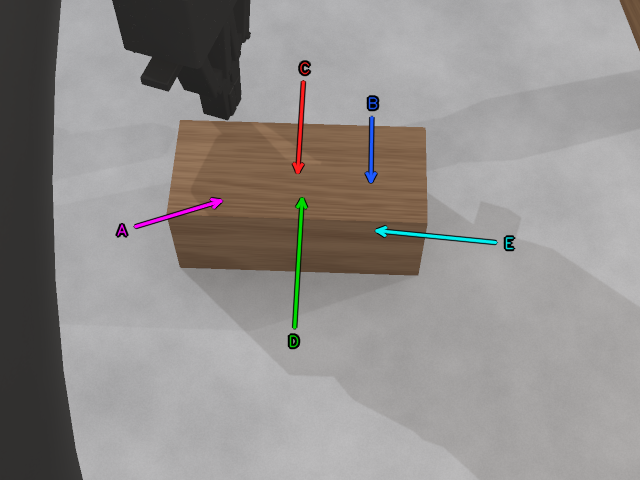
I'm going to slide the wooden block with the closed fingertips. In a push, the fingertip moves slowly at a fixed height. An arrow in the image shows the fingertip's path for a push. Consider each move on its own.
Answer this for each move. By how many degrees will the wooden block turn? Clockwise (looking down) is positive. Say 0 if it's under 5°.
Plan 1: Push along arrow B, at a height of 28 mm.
23
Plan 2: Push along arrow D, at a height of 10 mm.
0
